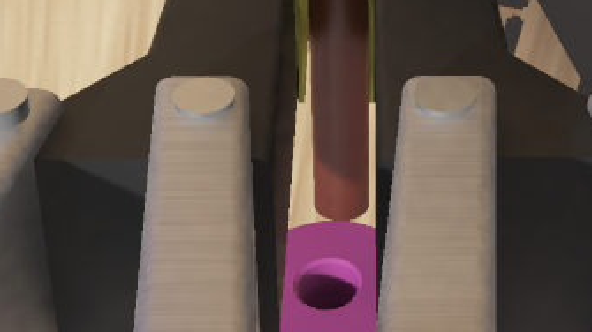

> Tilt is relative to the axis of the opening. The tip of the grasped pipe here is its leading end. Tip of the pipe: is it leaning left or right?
Left.

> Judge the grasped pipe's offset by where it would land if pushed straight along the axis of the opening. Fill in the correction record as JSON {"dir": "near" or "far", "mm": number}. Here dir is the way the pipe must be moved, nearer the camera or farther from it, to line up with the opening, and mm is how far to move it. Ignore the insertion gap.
{"dir": "near", "mm": 5}

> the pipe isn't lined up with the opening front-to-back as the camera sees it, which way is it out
back, away from the camera

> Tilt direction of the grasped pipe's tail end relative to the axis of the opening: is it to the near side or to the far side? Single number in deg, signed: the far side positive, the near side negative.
6

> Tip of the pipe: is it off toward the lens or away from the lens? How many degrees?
Toward the lens, 6°

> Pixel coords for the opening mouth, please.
(327, 283)

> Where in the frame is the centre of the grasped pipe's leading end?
(341, 203)

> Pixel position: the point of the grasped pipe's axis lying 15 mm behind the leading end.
(340, 91)

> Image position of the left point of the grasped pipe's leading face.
(313, 204)

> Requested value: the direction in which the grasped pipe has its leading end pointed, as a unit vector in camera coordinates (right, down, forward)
[-0.01, 0.86, 0.51]

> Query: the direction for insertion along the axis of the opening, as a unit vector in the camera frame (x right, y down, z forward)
[0.04, 0.80, 0.60]

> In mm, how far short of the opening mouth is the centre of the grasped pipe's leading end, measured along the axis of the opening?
7 mm

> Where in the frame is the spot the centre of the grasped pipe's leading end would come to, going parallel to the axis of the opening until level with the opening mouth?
(346, 247)

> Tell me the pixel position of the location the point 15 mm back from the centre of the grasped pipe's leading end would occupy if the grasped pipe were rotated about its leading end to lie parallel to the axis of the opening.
(331, 100)
